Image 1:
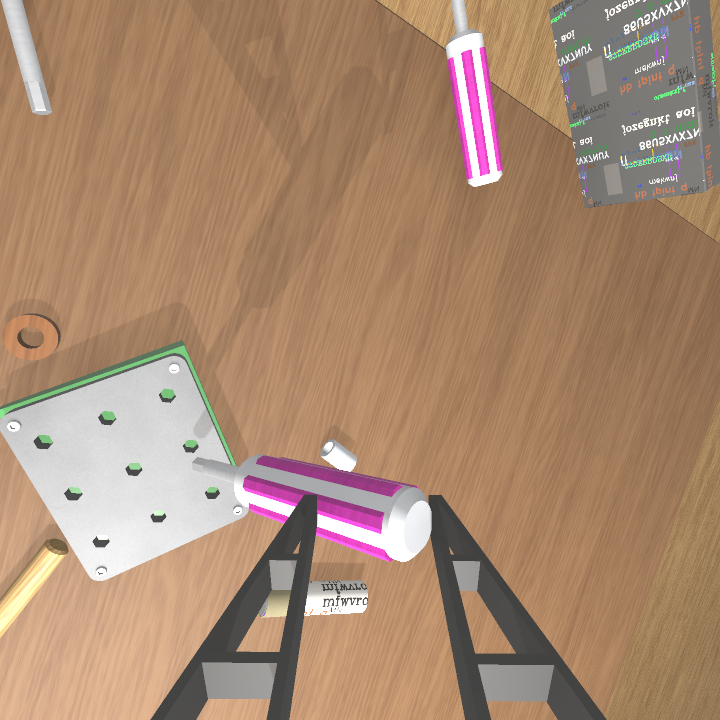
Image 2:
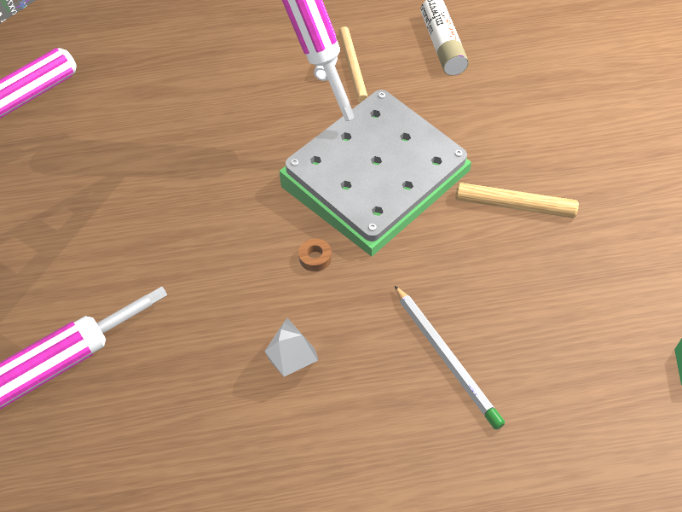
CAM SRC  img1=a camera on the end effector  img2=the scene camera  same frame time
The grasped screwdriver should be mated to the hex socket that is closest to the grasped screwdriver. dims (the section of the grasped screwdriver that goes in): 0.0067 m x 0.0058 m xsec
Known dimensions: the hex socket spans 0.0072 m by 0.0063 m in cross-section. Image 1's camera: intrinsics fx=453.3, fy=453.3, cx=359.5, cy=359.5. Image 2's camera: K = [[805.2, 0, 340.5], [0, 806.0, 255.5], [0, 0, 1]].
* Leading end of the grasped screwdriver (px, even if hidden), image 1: (197, 463)
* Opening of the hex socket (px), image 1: (190, 446)
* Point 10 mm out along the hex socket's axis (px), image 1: (190, 455)
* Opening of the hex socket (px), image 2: (346, 136)
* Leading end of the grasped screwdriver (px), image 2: (350, 118)
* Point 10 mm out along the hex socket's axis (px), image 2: (346, 126)
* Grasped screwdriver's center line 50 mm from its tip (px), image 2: (320, 46)
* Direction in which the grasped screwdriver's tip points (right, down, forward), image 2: [0.35, 0.75, 0.56]
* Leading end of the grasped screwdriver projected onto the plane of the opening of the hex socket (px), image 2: (349, 131)
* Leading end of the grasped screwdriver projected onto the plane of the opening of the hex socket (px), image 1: (197, 452)

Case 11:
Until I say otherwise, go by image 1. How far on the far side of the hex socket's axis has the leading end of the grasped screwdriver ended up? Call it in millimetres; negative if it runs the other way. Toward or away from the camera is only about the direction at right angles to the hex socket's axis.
3.4

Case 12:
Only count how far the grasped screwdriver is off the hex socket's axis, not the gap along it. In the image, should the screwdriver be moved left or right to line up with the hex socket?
Left

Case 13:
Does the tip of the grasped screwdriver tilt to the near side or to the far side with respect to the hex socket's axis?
Far side

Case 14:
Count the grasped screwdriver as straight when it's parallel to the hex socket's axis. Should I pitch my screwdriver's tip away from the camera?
No.

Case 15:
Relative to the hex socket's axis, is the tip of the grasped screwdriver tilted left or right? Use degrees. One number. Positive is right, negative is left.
-29

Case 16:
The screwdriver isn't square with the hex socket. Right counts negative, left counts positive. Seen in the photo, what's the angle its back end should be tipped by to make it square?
29°

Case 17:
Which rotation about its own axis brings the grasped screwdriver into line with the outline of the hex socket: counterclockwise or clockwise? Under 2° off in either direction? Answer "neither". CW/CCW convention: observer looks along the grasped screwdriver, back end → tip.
Counterclockwise

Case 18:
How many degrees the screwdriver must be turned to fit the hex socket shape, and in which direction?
16° counterclockwise
